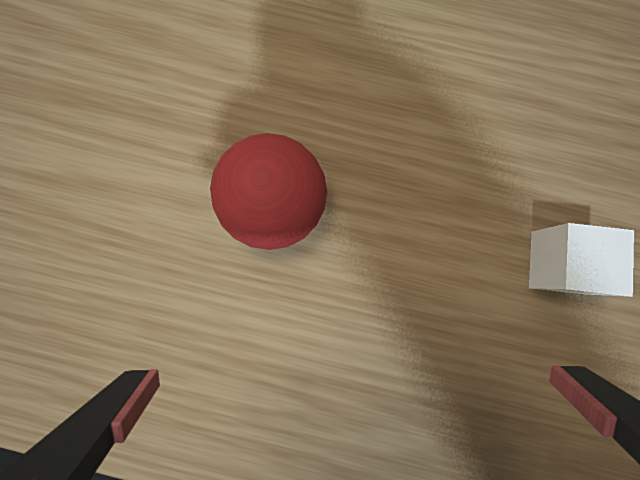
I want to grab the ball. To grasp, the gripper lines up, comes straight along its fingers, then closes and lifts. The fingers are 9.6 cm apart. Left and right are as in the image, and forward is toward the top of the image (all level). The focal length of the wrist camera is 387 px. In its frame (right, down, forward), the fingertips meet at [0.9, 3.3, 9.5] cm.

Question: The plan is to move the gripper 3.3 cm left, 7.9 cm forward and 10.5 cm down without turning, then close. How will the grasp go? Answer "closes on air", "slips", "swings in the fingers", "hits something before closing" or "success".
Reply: success

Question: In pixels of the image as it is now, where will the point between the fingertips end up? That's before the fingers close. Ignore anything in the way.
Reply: [272, 177]

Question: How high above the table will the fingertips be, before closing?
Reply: 3.4 cm

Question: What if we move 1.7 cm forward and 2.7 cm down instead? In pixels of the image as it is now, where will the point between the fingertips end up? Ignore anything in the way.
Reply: [346, 301]

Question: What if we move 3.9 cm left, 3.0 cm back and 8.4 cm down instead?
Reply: [250, 399]

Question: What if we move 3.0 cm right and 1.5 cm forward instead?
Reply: [474, 312]

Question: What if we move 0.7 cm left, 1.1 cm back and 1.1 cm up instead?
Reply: [328, 440]
